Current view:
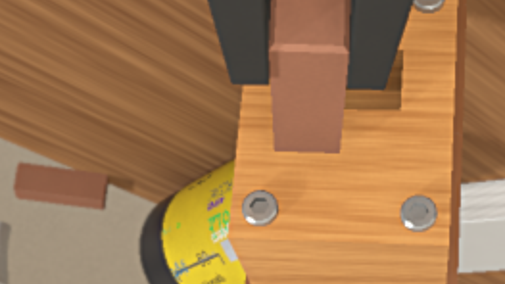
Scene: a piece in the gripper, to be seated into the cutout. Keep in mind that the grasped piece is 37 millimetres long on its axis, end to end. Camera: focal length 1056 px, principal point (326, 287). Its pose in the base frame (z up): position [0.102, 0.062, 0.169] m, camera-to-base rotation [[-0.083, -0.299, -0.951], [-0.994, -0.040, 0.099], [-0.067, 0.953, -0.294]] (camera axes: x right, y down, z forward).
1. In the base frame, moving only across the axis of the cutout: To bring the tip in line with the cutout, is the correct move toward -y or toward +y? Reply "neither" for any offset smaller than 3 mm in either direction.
-y

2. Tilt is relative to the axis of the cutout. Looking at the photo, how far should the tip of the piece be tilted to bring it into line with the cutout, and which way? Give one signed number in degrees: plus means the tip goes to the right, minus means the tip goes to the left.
6°

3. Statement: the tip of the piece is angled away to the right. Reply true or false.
false

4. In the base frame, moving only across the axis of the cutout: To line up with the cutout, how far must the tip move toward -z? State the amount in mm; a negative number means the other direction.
10.4

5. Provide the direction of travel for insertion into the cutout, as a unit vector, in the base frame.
[-1.00, 0.00, 0.00]

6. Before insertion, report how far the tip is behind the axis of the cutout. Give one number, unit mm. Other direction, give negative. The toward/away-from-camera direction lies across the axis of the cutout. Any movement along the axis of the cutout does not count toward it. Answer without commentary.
-8.1

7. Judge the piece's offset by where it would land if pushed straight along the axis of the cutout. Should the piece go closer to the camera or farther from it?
Farther

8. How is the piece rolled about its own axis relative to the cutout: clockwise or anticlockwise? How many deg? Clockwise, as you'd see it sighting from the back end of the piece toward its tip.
2° anticlockwise

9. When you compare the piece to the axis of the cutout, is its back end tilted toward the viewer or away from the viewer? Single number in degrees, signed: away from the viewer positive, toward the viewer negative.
-1

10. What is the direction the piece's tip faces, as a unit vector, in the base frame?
[-0.99, 0.11, 0.00]

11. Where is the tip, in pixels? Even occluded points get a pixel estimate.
(308, 124)

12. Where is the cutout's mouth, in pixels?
(368, 79)

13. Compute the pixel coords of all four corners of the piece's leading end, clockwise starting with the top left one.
(281, 98), (336, 100), (335, 151), (278, 149)

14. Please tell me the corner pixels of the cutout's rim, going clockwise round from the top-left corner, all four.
(336, 48), (403, 50), (400, 110), (332, 109)

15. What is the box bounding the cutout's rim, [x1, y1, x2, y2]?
[332, 48, 403, 110]

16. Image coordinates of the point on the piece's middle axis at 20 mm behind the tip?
(309, 70)

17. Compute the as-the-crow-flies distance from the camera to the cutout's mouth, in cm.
19.9 cm

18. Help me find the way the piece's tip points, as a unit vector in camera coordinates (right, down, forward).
[-0.02, 0.29, 0.96]

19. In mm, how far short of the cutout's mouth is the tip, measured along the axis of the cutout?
1.9 mm

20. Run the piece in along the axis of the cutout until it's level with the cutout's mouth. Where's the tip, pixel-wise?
(309, 129)
